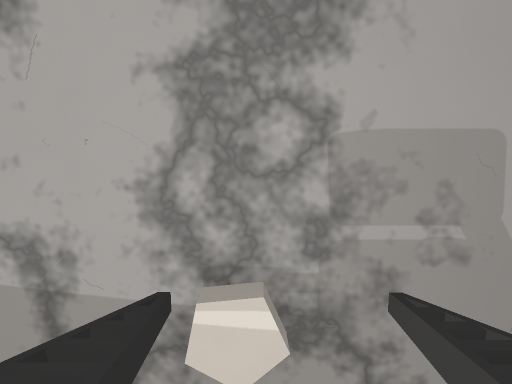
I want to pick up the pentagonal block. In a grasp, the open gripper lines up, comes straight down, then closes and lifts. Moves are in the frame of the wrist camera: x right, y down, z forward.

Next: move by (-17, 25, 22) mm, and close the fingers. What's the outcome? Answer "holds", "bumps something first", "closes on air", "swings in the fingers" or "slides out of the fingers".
holds
